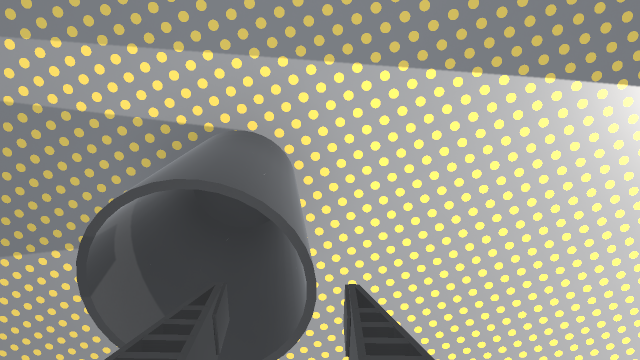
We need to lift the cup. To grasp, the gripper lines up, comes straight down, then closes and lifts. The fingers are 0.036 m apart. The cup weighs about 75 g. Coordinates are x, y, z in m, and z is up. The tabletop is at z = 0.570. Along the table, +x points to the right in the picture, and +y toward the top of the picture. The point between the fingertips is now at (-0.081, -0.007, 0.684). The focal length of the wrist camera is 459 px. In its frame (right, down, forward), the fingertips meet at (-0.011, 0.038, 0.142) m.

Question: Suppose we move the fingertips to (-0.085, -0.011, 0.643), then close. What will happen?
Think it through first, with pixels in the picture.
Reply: Open fingertips: (239, 243) and (330, 245)
Their height above the table: 0.073 m
Way in: clear.
The fingers overlap it by 0.024 m from their tips.
Width at the pads: 0.006 m
Once gripped, the pads press on it about 10° from head-on.
Weight: about 75 g
Center of mass: (225, 221), 0.039 m horizontally from the middle of where it's gripped
The pads can hold that.
Answer: It's held firmly, and lifts cleanly.

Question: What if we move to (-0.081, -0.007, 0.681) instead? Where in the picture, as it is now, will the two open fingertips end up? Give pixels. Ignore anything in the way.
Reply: (229, 296) and (343, 298)

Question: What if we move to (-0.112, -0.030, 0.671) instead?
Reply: (153, 329) and (254, 330)

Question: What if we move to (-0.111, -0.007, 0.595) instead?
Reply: (200, 186) and (274, 187)

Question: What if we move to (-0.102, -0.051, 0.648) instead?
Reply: (203, 332) and (288, 333)

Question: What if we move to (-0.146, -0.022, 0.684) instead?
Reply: (30, 336) and (141, 337)

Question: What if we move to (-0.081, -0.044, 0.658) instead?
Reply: (247, 336) and (339, 337)
